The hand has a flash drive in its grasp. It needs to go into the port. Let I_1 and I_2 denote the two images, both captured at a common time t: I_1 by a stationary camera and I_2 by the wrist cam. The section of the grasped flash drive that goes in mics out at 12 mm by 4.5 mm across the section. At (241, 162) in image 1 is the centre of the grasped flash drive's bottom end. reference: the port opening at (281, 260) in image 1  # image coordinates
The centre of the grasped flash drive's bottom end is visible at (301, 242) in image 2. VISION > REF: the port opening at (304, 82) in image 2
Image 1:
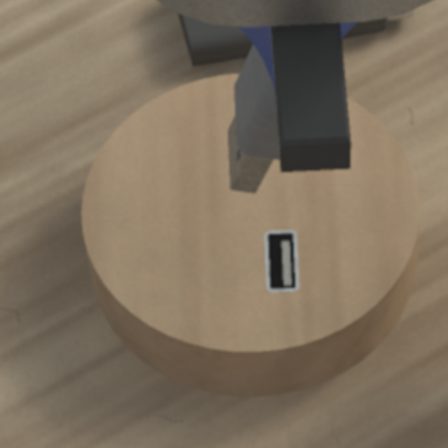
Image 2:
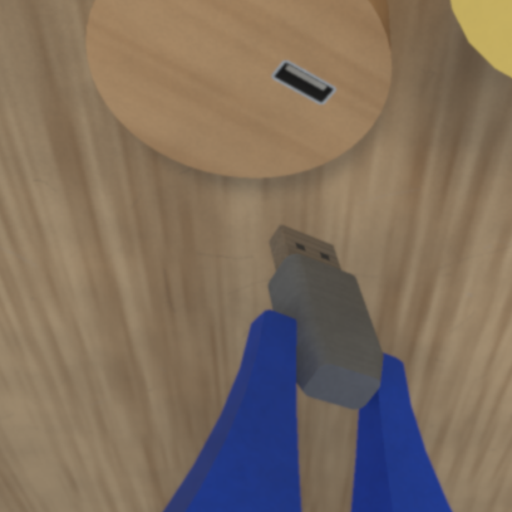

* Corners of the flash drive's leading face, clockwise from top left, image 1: (226, 130), (252, 134), (255, 194), (229, 191)
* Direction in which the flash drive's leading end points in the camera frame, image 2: [-0.22, -0.56, 0.80]
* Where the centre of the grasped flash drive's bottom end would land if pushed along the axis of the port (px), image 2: (308, 111)
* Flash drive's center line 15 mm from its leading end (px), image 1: (267, 110)
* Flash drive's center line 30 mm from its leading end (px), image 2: (332, 351)
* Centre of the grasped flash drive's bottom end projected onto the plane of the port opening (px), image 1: (249, 286)
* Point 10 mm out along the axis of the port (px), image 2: (302, 113)
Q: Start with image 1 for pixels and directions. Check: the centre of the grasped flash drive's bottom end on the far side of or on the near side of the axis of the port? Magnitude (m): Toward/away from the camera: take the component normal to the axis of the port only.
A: Near side, 0.0052 m
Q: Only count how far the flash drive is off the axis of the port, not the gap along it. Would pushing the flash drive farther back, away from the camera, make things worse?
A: No
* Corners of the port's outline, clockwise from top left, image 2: (285, 61), (334, 89), (321, 103), (273, 76)
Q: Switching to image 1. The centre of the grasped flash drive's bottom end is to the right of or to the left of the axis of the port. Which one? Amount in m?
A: Left, 0.0062 m
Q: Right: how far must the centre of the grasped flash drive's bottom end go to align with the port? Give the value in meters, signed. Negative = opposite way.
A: +0.0062
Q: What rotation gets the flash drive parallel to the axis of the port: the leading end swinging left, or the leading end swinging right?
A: Right
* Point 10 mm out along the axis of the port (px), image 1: (280, 229)
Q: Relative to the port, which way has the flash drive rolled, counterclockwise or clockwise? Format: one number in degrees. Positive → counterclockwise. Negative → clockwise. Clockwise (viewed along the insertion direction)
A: +1
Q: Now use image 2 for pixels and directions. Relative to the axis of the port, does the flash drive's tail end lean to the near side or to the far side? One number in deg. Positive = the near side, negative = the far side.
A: +15
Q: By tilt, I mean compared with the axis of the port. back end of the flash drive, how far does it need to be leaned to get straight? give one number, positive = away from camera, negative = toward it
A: +15°
